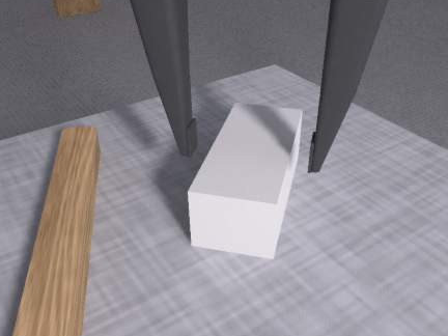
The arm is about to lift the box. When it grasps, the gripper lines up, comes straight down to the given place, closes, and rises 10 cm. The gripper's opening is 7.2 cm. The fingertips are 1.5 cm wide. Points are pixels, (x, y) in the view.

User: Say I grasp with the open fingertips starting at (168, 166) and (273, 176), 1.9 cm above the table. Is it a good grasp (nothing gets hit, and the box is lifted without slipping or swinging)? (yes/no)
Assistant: no
